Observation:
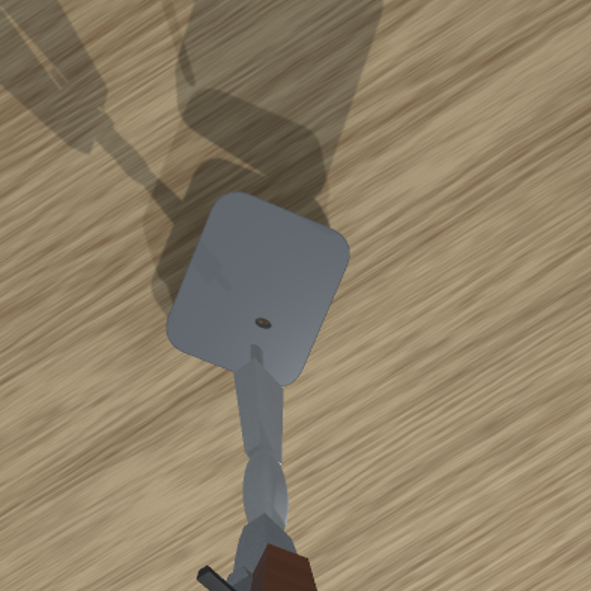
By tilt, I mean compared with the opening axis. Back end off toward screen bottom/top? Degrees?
Toward screen bottom, 13°

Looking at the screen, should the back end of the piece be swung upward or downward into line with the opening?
upward

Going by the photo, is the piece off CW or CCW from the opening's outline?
It's off 28° CW.

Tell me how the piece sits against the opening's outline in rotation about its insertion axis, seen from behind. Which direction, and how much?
Clockwise, 28 degrees

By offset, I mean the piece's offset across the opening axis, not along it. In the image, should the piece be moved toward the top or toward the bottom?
Top

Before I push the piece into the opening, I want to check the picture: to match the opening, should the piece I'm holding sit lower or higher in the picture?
higher

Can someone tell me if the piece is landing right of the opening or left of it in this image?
It's landing left of it.
